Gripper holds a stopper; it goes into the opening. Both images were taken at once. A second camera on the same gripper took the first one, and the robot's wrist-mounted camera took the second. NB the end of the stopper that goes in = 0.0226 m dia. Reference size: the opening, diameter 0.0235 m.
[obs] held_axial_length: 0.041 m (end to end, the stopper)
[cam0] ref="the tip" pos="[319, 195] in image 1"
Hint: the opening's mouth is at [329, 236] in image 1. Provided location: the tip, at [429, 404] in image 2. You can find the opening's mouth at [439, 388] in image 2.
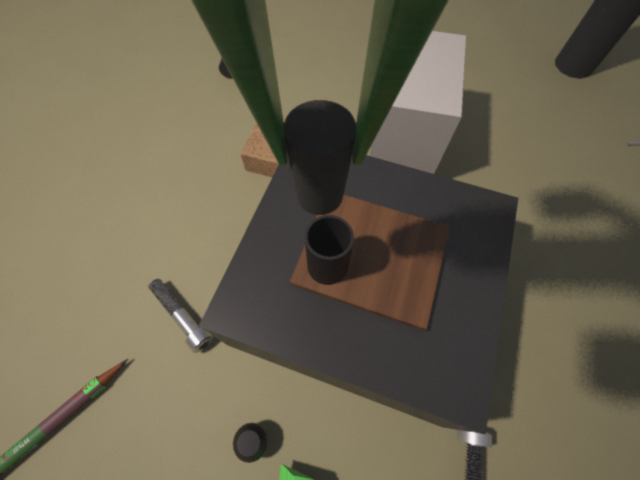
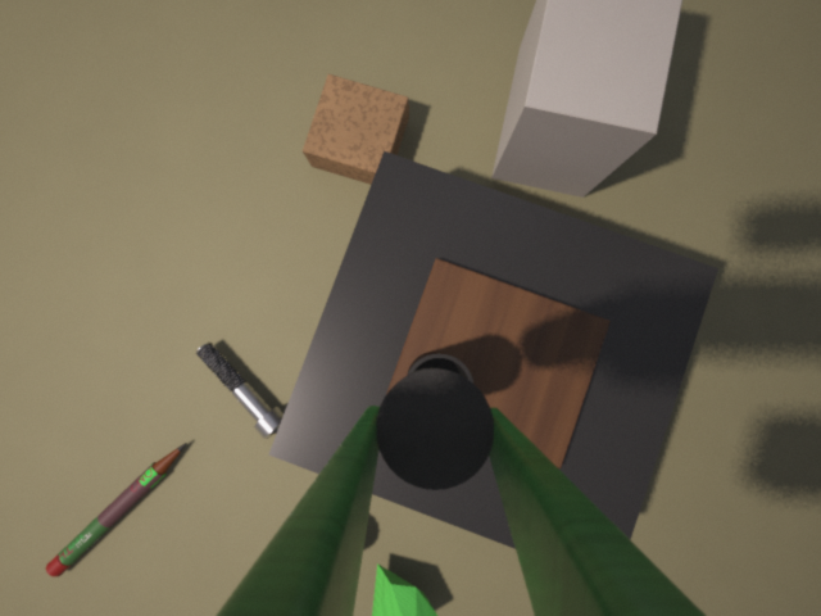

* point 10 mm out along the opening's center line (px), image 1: [329, 228]
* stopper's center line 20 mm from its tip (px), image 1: [319, 166]
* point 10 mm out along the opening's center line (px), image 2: [440, 391]
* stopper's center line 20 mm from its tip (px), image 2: [431, 413]
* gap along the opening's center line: 42 mm
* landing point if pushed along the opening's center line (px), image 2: [426, 388]
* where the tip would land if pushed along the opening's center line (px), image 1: [320, 236]

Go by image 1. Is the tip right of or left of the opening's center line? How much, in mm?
5 mm left

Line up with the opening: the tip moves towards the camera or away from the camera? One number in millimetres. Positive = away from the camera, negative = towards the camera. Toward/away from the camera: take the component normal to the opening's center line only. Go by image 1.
0

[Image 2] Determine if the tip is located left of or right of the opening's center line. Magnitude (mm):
5 mm left

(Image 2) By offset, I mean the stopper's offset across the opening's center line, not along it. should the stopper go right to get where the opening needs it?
yes

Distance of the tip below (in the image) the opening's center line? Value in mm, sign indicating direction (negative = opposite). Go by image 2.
0
